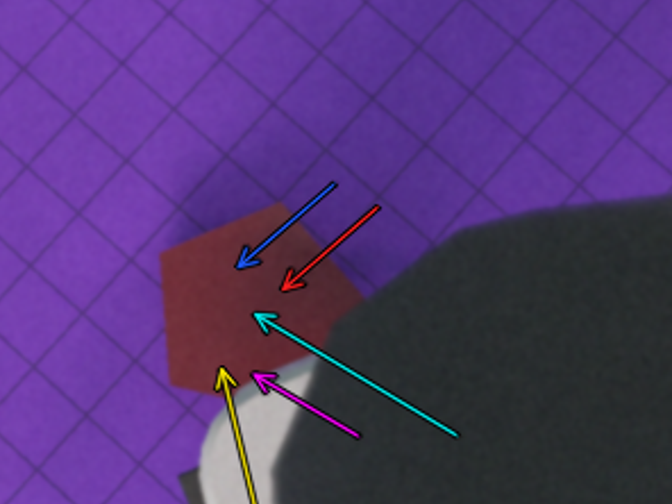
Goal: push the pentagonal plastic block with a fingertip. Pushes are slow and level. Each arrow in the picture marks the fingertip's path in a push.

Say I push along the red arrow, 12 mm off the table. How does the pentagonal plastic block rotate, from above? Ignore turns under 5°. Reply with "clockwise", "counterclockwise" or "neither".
neither
